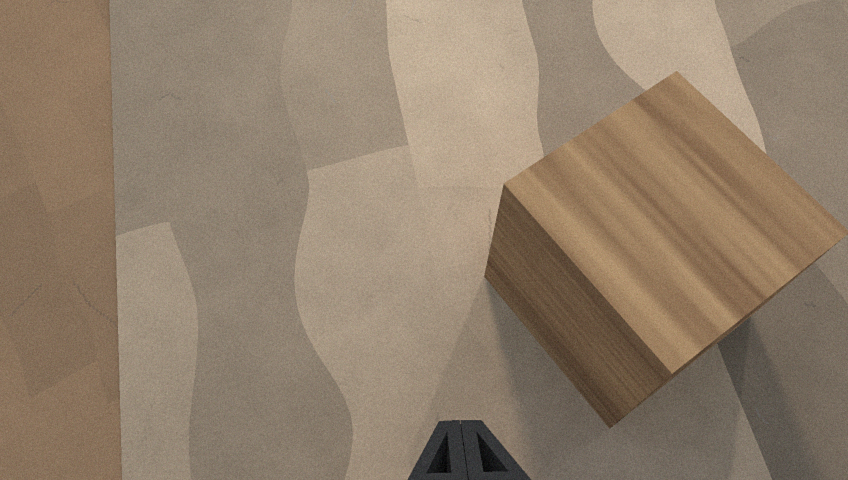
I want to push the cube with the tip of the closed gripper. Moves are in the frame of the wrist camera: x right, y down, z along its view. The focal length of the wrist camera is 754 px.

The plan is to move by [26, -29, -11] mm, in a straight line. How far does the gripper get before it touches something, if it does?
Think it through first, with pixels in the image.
Path of the gripper's tip: [459, 438] to [595, 307]
Height above the table: 40 mm to 63 mm
Nothing is in the way.
Answer: All the way
